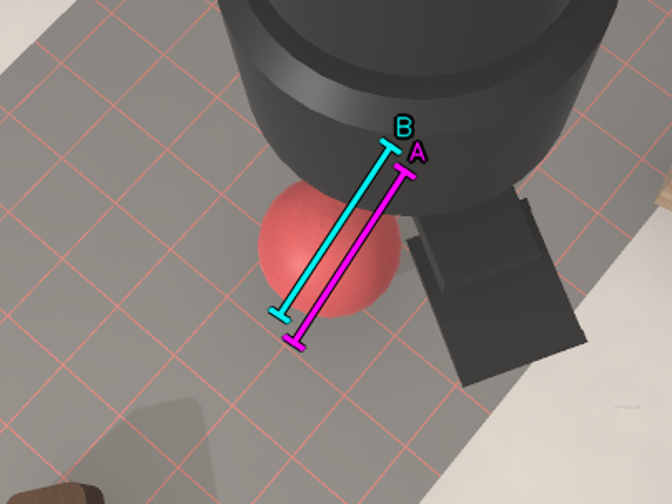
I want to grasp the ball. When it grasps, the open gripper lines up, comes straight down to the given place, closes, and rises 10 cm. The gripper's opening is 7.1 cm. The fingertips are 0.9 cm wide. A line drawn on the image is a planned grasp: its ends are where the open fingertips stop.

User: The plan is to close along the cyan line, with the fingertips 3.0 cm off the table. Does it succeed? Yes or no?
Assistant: Yes
